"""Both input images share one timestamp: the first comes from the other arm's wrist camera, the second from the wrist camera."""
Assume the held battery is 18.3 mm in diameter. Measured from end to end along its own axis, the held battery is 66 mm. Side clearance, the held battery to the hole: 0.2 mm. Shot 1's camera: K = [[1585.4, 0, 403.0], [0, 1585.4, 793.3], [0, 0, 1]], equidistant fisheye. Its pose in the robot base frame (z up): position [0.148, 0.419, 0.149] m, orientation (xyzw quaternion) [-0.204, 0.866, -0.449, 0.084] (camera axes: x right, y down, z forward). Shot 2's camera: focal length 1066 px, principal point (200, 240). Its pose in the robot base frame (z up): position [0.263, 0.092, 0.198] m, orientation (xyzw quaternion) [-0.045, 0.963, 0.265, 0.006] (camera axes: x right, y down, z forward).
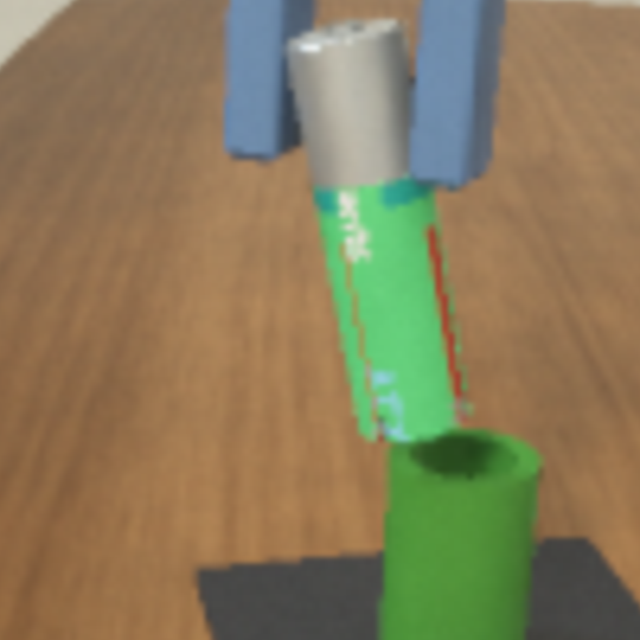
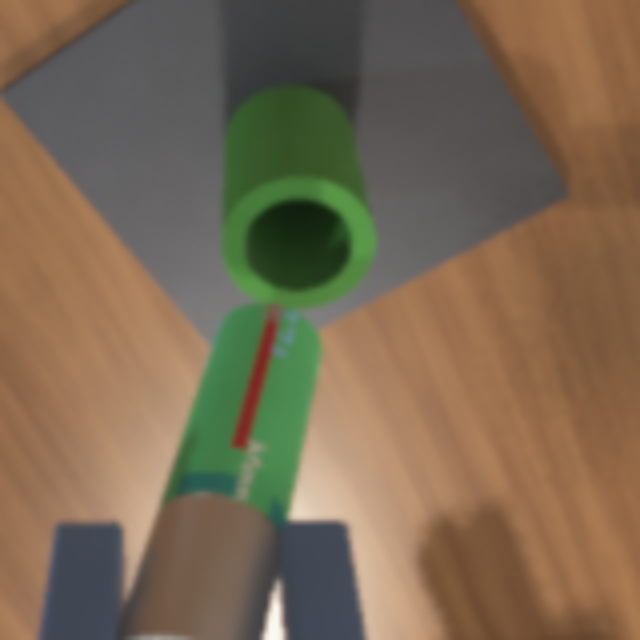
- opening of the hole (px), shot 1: (464, 456)
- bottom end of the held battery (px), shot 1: (414, 420)
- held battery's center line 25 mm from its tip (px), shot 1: (389, 277)
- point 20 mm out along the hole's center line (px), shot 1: (470, 347)
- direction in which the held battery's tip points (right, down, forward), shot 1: [0.16, 0.80, 0.58]
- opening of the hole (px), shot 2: (298, 246)
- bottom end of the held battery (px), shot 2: (269, 344)
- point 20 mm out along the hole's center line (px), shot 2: (303, 312)
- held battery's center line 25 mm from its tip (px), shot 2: (241, 449)
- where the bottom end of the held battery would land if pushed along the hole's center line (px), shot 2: (268, 308)
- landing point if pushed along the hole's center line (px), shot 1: (412, 479)
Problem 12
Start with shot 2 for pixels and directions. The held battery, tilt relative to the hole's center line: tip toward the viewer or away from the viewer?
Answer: toward
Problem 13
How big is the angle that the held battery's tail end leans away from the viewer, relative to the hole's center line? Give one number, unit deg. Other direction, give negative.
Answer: 3
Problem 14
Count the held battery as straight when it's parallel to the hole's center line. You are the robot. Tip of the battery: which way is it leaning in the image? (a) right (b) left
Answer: a
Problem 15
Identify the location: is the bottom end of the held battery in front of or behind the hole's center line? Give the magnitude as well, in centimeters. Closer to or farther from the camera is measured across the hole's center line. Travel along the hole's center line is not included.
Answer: 1.27 cm behind
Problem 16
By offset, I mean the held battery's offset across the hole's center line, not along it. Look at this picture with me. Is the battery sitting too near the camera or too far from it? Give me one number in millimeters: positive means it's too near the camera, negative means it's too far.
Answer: -12.7 mm
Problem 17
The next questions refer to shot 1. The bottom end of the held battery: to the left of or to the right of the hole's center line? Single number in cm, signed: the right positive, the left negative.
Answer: -0.86
